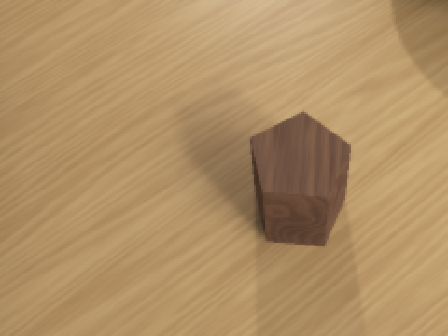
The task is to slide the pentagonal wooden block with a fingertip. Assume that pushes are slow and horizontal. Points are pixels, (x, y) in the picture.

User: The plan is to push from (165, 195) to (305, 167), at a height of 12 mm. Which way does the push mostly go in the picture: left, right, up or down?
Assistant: right

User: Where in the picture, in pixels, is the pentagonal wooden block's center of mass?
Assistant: (298, 183)

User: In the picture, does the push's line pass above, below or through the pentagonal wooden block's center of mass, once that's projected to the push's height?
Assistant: Above it

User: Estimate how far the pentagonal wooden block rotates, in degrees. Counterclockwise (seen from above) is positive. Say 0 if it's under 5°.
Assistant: -65
